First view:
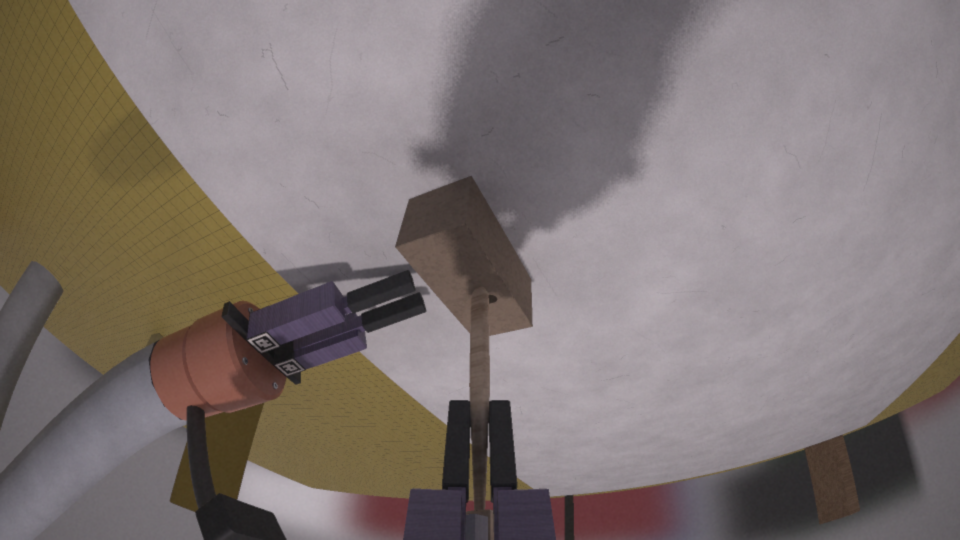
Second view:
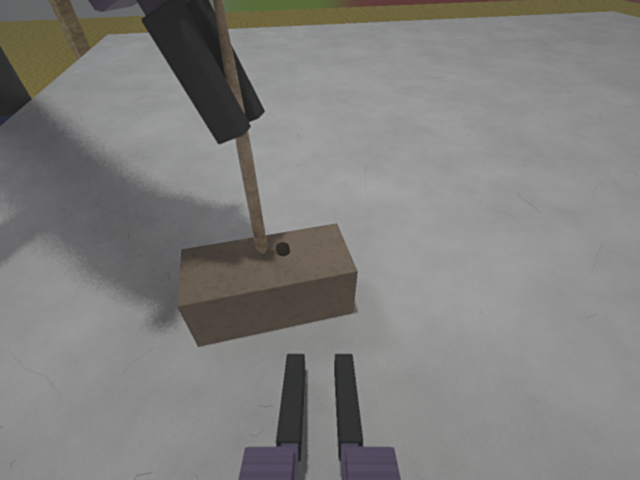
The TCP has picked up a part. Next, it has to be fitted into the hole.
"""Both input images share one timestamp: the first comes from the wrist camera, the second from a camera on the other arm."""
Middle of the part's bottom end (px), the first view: (479, 289)
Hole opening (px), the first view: (487, 299)
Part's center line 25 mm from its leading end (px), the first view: (479, 330)
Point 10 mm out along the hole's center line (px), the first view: (486, 315)
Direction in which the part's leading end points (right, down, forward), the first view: [0.00, -0.73, 0.68]
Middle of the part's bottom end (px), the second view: (262, 250)
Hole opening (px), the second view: (282, 249)
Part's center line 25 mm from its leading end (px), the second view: (255, 210)
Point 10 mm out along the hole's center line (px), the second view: (281, 235)
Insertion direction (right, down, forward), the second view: [0.01, 0.72, 0.69]
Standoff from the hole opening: 1 mm
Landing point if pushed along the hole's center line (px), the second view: (262, 251)
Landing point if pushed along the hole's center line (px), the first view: (479, 287)
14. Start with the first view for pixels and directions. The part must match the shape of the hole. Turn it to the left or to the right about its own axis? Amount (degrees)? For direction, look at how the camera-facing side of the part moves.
Right, 4°
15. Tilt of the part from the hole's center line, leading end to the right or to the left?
Left
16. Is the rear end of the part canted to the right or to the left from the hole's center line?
Right
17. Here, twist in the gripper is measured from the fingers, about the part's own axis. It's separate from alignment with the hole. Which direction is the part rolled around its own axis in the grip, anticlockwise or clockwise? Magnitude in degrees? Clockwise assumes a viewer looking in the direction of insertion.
Anticlockwise, 29°
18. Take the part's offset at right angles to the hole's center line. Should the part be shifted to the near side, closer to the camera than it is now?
No
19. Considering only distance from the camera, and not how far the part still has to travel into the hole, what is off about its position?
It is too close to the camera
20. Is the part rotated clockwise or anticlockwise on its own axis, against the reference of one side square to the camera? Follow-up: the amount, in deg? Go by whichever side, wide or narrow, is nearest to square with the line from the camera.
Anticlockwise, 30°
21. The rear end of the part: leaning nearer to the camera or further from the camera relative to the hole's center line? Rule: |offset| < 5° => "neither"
neither
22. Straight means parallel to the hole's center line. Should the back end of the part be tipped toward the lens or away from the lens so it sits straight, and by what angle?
Away from the lens, 2°
